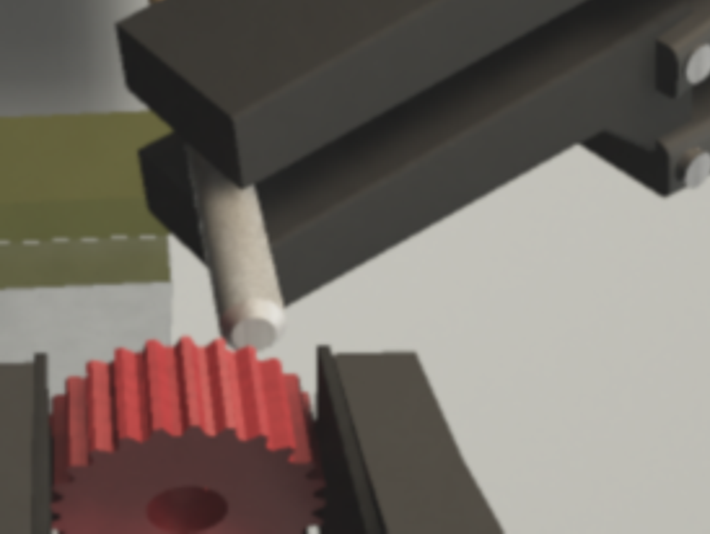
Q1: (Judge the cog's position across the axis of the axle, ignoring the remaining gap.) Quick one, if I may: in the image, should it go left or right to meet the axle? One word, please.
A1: right

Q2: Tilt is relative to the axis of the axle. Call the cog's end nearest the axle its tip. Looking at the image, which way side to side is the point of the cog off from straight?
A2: Right

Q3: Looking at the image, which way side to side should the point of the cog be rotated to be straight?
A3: Left

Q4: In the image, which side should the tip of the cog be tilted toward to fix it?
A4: Left

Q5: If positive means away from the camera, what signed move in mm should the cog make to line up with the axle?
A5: +1.5 mm

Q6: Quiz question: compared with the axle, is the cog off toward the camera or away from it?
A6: Toward it

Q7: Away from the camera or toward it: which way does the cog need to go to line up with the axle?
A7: away

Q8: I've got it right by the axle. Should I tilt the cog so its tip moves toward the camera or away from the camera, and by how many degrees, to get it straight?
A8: Tip away from the camera, 11°

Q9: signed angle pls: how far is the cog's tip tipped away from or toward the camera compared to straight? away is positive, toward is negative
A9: -11°

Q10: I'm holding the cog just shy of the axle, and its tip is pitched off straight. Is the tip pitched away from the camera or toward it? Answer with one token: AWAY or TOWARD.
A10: TOWARD
